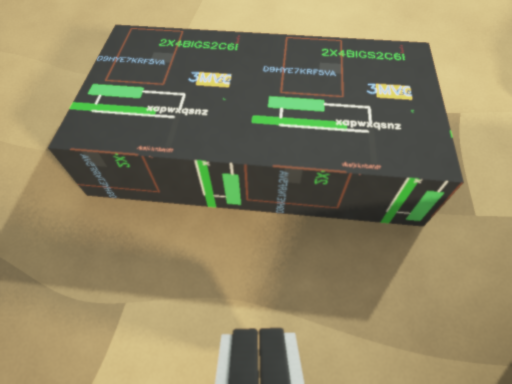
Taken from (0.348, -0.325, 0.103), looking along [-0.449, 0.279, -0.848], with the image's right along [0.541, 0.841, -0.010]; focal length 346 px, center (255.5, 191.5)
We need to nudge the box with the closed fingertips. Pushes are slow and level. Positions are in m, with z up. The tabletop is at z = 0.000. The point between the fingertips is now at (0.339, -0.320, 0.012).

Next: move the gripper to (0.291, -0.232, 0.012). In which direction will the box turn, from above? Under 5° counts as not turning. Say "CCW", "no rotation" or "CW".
CCW
